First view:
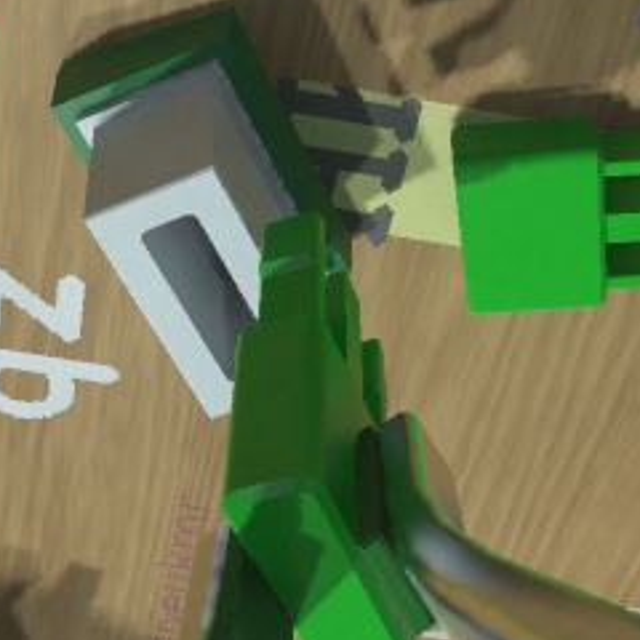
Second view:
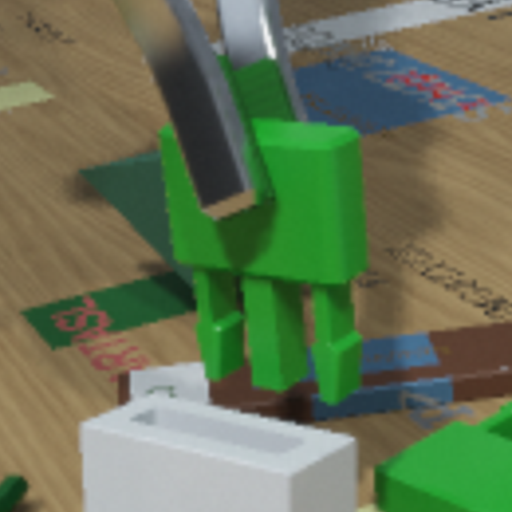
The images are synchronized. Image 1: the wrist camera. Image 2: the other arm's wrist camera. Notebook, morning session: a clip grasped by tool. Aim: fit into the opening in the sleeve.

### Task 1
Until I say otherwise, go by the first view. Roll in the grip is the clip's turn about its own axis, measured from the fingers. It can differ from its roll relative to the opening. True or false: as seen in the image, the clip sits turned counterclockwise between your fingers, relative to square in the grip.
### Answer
False
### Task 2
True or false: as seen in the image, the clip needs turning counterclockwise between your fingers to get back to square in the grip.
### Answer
True
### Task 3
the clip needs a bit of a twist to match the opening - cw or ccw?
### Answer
ccw
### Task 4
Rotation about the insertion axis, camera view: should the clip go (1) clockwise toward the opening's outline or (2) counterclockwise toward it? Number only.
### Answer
2
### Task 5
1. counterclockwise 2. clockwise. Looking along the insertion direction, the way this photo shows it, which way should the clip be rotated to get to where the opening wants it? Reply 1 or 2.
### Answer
1
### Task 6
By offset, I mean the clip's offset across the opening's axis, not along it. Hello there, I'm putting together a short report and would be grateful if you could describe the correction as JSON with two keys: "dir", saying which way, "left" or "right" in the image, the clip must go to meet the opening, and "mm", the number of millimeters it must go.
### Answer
{"dir": "left", "mm": 15.4}
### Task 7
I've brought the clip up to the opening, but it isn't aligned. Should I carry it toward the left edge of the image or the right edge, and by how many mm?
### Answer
The left edge, 15.4 mm
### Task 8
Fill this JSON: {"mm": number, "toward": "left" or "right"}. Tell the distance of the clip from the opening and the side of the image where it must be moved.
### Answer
{"mm": 15.4, "toward": "left"}
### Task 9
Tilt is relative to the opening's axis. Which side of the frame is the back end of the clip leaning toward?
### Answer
Left
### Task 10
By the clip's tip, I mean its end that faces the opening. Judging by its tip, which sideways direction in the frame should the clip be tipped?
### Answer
Left
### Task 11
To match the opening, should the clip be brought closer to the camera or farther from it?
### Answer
Farther
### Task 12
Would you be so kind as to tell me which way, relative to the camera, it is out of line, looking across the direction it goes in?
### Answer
Toward the camera
